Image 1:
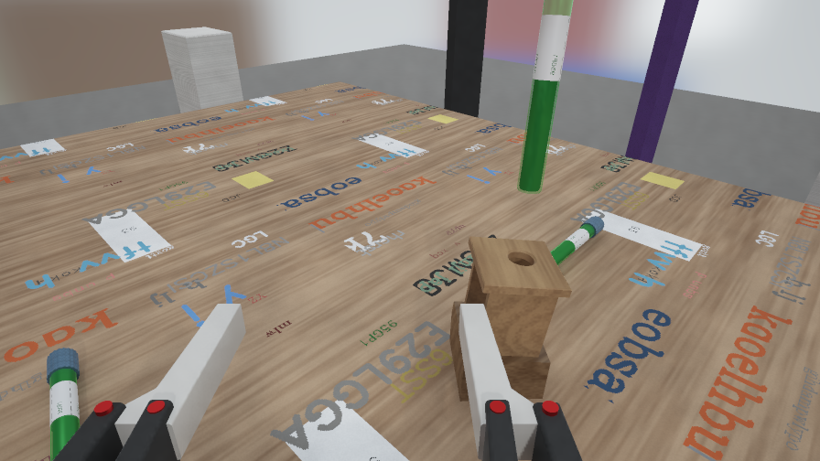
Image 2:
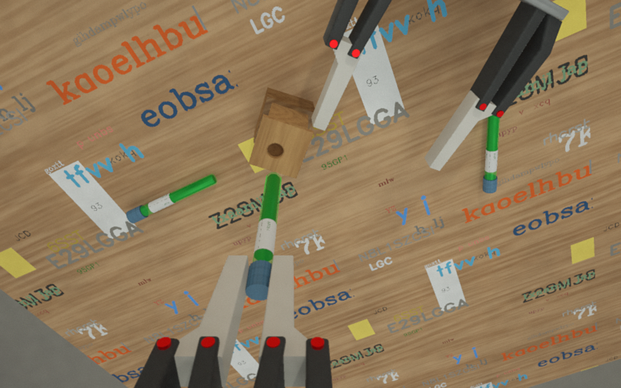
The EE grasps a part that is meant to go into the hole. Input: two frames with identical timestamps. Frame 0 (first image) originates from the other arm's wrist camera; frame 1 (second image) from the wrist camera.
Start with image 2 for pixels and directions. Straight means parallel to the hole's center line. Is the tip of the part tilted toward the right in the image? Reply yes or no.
no

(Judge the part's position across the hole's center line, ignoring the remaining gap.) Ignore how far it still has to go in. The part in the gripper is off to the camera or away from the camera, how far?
Away from the camera, 4.3 mm.

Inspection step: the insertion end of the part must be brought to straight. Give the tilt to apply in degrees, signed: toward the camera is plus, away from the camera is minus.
-8°

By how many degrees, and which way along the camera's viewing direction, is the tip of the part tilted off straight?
8° toward the camera

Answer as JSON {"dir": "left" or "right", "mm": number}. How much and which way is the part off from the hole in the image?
{"dir": "right", "mm": 2.2}
